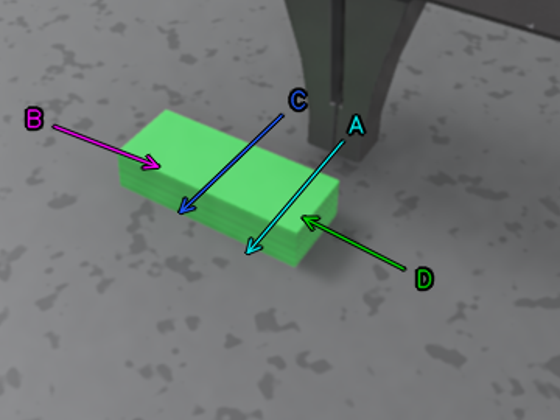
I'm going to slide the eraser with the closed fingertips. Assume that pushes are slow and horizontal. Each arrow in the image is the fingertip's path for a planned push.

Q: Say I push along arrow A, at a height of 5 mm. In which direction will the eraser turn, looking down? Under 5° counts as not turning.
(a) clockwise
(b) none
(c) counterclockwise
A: a
